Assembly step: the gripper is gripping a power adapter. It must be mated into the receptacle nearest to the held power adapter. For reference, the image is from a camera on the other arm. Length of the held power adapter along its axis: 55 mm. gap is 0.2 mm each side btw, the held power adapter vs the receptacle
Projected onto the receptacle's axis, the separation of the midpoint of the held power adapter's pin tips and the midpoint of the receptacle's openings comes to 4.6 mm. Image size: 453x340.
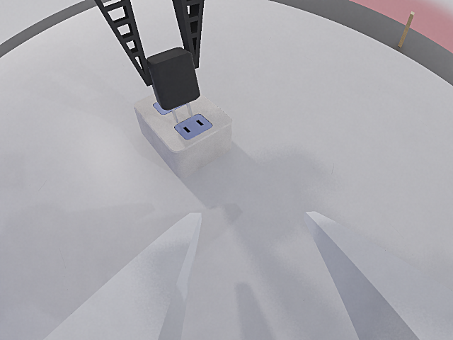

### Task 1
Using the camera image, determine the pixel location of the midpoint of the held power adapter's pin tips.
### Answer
(183, 118)

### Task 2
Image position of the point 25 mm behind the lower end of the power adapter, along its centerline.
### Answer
(176, 91)

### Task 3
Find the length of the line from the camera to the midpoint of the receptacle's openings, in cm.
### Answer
20.0 cm

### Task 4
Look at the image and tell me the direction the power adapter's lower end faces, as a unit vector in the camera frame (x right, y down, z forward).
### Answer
[0.12, 0.68, 0.72]

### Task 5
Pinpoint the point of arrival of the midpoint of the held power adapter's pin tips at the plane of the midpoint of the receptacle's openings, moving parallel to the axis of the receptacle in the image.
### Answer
(184, 122)

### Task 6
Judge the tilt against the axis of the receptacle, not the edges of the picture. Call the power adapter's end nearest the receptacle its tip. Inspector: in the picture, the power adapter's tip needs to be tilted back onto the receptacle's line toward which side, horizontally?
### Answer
Left

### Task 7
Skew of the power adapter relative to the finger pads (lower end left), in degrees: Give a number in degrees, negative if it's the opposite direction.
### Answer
0.0

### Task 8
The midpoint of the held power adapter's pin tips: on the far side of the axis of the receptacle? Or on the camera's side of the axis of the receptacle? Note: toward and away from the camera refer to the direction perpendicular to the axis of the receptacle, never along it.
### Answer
far side

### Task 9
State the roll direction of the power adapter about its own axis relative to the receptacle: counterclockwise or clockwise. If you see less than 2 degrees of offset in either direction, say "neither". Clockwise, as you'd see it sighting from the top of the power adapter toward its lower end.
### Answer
clockwise

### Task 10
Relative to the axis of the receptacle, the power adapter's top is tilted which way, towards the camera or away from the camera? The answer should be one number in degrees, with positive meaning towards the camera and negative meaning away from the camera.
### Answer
-8.9

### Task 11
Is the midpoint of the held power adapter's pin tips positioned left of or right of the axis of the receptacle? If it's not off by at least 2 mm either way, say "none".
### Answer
left

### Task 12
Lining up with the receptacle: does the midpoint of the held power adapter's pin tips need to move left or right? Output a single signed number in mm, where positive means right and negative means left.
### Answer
7
